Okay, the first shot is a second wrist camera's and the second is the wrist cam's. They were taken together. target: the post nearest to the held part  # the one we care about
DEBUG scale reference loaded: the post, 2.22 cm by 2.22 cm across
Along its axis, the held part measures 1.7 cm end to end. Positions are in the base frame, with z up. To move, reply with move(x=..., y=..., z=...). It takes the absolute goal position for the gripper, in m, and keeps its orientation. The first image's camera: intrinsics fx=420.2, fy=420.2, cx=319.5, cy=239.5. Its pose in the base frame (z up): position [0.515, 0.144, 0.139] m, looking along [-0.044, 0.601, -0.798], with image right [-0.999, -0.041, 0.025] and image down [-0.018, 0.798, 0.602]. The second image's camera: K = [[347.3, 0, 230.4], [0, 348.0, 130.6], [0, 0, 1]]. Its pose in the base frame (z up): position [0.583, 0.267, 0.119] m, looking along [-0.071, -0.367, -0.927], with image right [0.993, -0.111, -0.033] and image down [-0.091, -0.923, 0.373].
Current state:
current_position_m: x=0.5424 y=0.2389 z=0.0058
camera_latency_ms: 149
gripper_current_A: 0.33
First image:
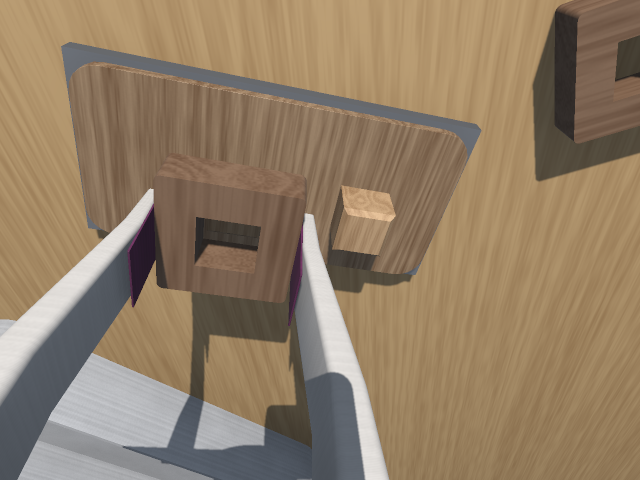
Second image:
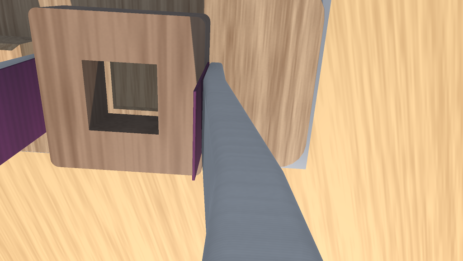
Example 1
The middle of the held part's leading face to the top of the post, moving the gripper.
move(x=0.5424, y=0.2387, z=0.0027)

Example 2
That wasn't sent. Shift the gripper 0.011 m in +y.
move(x=0.5424, y=0.2499, z=0.0058)

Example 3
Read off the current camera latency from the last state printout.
149 ms
